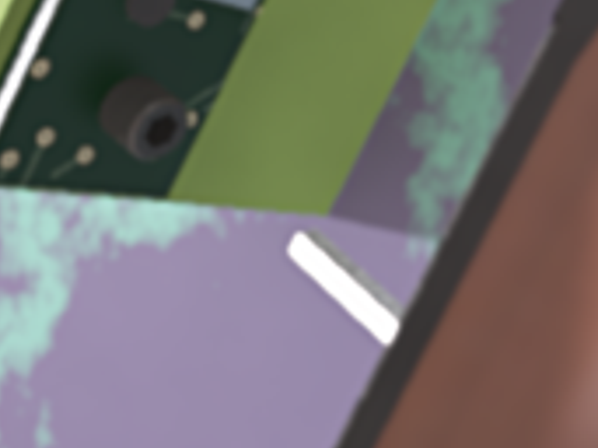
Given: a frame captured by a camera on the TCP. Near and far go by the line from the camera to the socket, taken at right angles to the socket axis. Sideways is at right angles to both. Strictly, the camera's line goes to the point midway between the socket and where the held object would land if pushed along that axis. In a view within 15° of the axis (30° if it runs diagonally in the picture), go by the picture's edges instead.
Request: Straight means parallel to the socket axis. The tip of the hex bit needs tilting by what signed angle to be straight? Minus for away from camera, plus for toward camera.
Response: +6°
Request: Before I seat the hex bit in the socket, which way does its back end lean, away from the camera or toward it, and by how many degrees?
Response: Toward the camera, by 6 degrees.
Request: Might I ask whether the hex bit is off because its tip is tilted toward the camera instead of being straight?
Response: No
